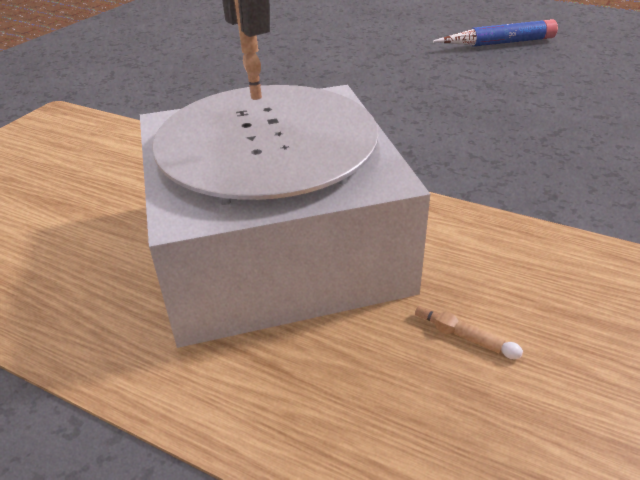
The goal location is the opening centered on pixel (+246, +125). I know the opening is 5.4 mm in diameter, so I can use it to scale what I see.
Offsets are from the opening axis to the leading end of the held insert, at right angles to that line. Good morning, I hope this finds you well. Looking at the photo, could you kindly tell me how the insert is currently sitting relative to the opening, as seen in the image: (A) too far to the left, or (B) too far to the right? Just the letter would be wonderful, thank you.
B
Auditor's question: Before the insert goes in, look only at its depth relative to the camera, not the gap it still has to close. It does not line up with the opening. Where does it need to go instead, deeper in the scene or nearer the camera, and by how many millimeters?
Deeper in the scene, 23.5 mm
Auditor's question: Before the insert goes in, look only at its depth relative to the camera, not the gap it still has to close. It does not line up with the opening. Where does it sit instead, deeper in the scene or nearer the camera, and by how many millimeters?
Nearer the camera, 23.5 mm
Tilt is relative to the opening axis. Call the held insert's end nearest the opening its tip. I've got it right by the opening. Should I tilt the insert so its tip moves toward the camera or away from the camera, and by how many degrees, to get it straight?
Tip away from the camera, 4°
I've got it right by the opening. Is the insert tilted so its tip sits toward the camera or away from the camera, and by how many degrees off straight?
Tip toward the camera, 4°
